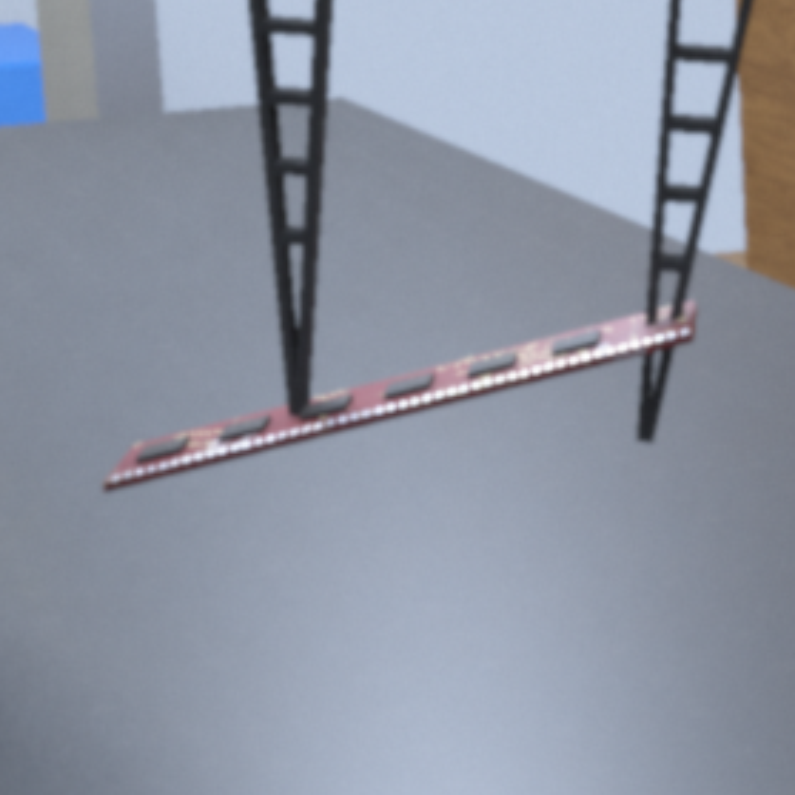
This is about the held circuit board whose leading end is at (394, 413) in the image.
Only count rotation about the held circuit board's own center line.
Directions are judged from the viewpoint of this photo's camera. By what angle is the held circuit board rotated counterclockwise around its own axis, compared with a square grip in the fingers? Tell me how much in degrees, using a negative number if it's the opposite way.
18.9

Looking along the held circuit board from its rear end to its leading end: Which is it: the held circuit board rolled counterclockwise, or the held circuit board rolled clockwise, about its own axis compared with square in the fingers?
Clockwise

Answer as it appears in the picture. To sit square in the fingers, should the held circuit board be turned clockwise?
Yes
